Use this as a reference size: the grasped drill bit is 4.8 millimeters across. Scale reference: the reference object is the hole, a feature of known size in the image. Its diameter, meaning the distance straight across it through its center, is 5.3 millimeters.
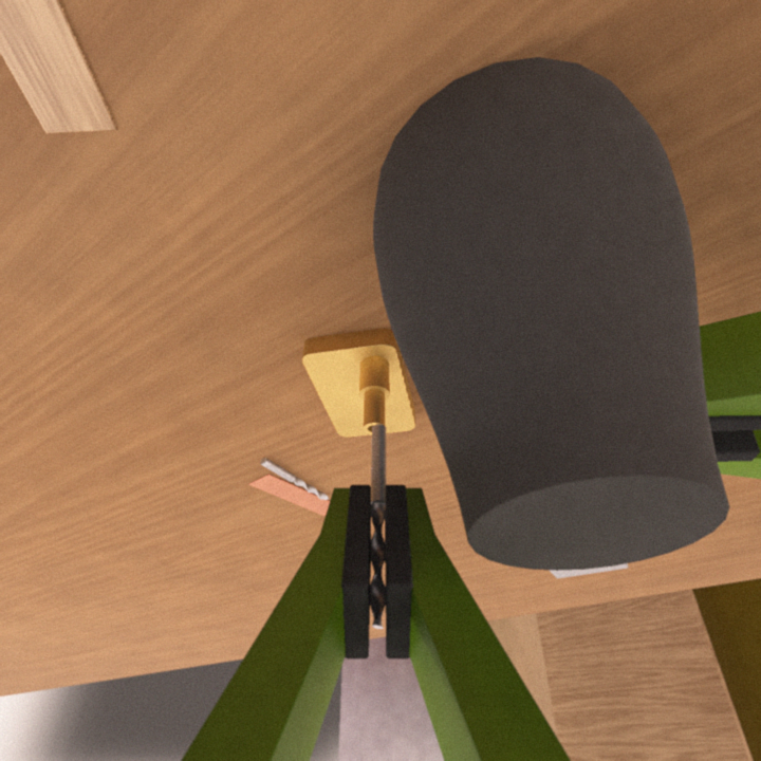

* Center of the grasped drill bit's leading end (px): (379, 427)
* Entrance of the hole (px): (374, 428)
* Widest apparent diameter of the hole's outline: 14 px
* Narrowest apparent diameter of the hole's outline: 7 px
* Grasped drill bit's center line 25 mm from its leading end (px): (378, 497)
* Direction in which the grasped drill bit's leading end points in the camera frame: [0.01, -0.79, 0.61]
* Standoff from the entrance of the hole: 15.3 mm
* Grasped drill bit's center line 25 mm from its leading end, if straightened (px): (379, 497)
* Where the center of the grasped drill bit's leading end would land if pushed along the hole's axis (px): (379, 389)
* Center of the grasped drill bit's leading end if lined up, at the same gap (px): (373, 464)
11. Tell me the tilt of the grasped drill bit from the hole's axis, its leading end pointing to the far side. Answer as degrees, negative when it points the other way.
0
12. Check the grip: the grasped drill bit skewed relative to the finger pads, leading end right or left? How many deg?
0 deg
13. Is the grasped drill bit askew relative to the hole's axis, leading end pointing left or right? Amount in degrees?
0 deg
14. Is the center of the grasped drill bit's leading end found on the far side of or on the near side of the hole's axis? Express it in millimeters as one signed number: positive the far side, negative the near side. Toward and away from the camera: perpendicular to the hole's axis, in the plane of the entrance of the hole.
-25.5
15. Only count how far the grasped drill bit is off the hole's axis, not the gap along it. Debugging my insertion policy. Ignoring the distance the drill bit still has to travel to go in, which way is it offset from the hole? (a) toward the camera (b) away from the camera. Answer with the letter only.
a
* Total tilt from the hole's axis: 0 deg
